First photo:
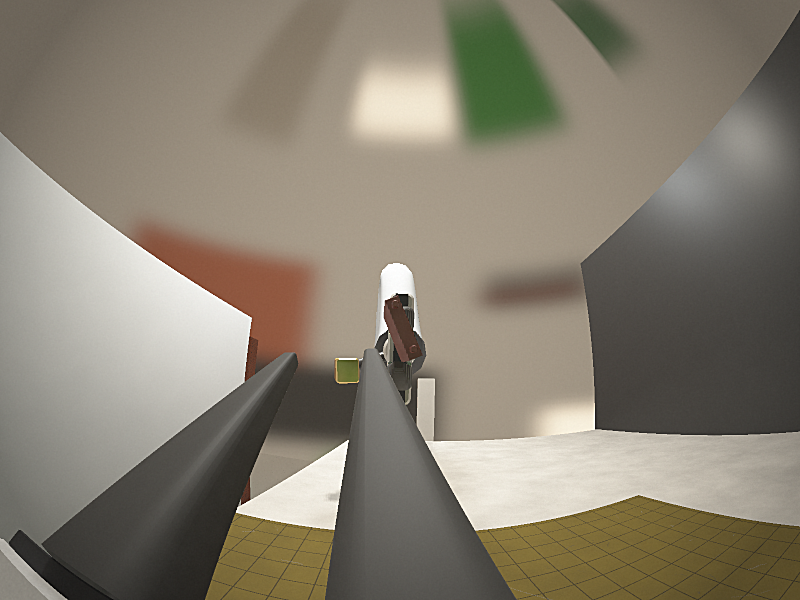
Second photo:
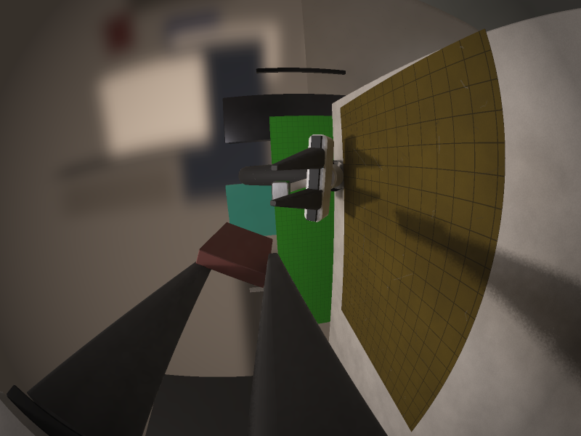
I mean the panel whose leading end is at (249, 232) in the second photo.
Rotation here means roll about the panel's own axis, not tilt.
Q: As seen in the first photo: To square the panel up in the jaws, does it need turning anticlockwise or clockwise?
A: Clockwise
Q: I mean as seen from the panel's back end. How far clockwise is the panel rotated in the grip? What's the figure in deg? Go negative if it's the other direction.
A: 24
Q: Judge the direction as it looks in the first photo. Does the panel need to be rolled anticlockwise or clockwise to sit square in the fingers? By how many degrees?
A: 24 degrees clockwise
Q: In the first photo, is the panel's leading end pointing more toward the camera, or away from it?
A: Toward
